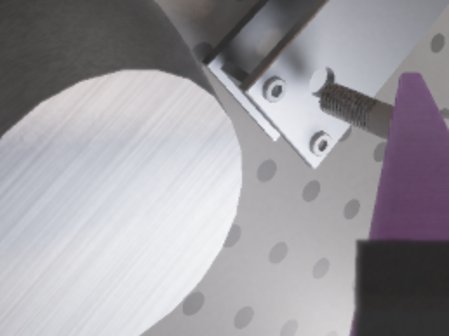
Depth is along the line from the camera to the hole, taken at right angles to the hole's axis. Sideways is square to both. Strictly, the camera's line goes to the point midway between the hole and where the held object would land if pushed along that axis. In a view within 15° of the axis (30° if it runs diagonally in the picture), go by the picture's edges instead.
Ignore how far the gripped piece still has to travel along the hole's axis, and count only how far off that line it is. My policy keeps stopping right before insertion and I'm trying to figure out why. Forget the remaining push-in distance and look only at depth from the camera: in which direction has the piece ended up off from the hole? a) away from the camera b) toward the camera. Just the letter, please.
b
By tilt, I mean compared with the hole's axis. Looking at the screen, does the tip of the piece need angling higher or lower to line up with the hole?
Higher
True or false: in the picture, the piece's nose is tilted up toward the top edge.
False
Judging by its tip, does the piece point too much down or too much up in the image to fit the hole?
down
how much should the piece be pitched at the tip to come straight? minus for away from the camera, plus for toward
-6°
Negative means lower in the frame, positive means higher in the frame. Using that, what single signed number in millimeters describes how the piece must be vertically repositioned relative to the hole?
+2 mm
